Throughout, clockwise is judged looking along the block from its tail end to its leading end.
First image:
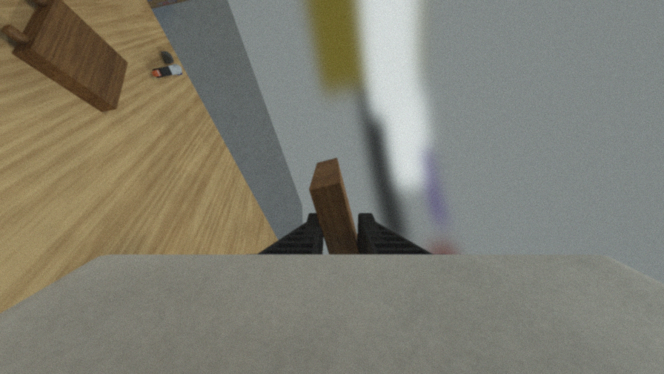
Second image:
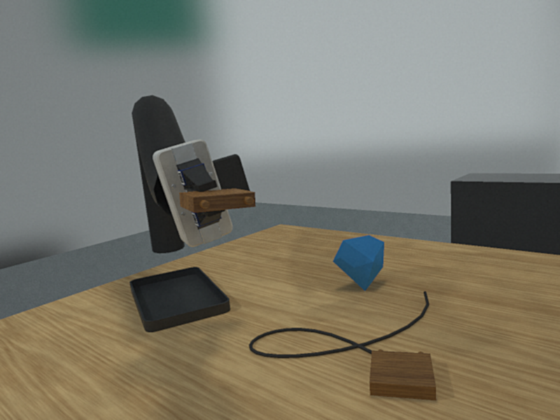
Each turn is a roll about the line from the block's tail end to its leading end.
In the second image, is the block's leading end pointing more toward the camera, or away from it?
Toward

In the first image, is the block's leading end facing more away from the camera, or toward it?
Away

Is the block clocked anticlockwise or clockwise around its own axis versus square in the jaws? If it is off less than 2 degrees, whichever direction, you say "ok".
Anticlockwise
